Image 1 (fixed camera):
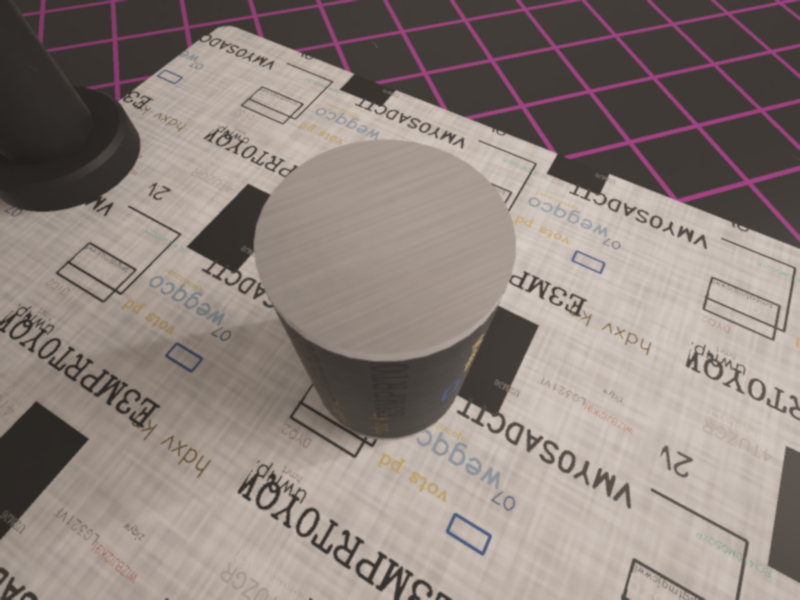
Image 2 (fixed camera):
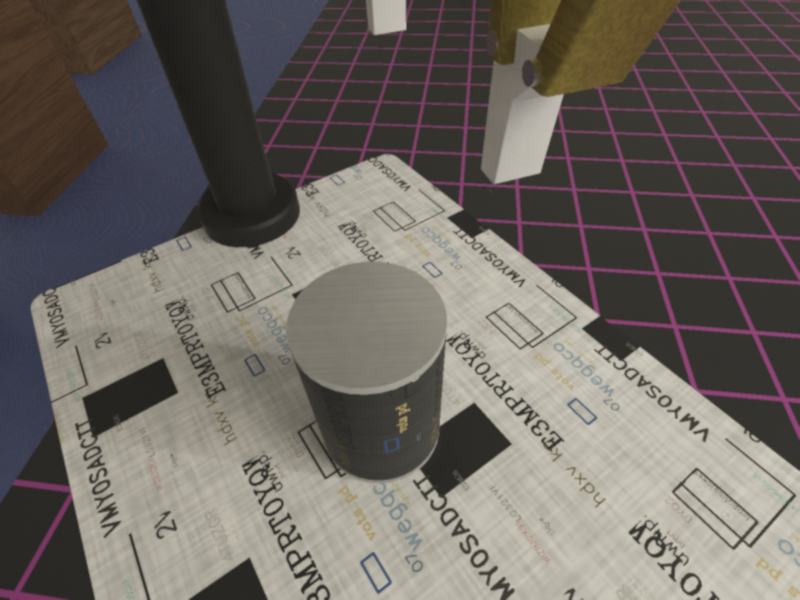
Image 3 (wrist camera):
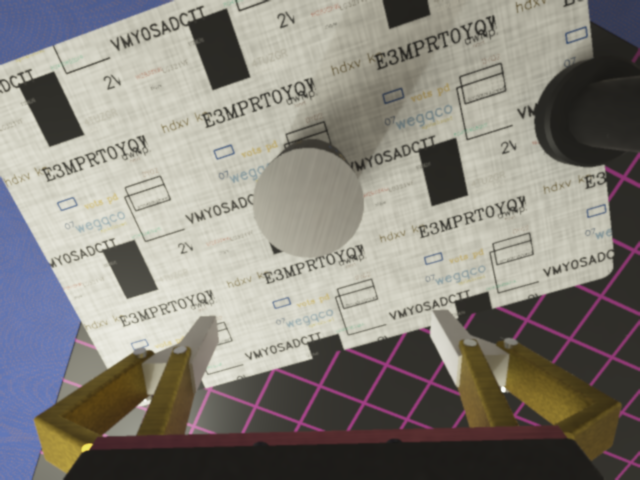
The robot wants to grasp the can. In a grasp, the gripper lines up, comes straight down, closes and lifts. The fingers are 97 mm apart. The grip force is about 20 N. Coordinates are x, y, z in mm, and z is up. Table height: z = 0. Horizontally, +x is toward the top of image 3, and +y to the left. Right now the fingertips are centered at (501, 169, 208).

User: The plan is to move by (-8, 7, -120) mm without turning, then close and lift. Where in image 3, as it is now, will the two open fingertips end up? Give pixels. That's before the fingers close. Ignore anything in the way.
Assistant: (247, 256) and (376, 253)

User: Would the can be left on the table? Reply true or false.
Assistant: true
